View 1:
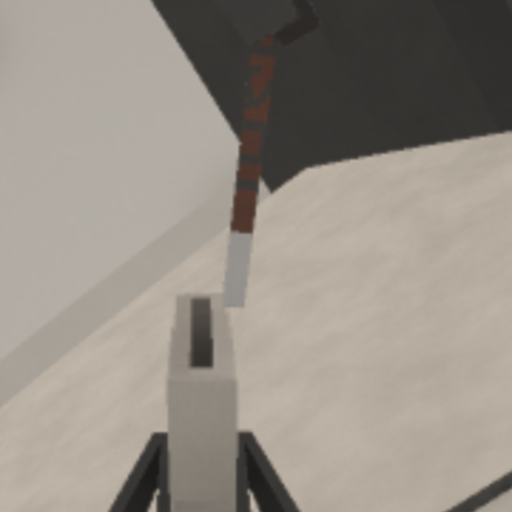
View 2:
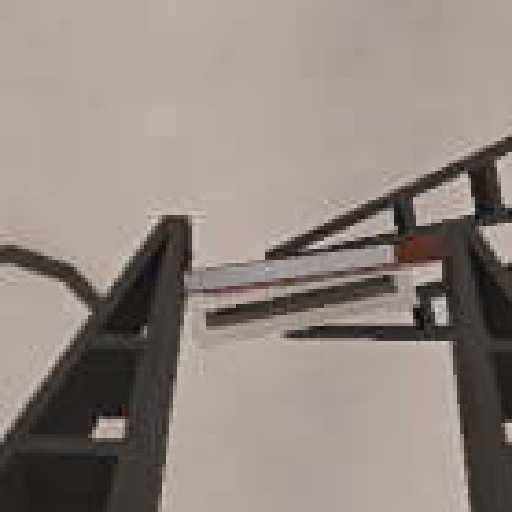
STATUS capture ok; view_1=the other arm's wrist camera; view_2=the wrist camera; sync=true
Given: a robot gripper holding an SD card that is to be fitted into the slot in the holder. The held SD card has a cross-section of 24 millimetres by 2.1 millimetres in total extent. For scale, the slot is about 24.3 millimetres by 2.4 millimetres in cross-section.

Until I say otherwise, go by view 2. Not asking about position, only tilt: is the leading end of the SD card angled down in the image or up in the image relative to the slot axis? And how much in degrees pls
Down, 6°
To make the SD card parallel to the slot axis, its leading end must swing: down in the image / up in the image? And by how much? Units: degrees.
Up, 6°
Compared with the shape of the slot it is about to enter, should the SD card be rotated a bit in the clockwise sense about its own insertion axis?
No
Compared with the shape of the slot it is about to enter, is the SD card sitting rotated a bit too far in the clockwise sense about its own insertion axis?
Yes
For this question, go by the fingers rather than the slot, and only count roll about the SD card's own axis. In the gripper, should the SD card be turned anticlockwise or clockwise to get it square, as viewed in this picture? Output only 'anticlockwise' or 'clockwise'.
clockwise
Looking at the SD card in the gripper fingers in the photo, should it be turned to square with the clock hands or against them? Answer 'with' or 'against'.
with
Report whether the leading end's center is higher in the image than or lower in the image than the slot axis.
Higher
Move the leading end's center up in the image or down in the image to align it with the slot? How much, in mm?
Down, 4.2 mm
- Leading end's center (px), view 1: [234, 274]
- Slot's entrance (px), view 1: [201, 328]
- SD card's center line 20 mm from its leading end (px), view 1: [257, 84]
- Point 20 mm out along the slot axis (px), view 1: [200, 148]
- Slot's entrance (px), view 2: [300, 301]
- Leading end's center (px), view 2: [322, 273]
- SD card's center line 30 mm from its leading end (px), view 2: [316, 265]
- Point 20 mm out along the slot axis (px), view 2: [297, 322]
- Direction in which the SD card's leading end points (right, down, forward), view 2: [-0.01, 0.06, 1.00]
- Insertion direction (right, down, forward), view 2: [-0.04, -0.04, 1.00]
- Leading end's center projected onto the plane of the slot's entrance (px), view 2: [322, 268]
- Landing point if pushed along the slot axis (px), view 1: [234, 338]
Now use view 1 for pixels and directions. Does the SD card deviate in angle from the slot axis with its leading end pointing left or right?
Left
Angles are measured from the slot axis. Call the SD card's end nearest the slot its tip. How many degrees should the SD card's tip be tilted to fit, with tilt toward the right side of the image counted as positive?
6°
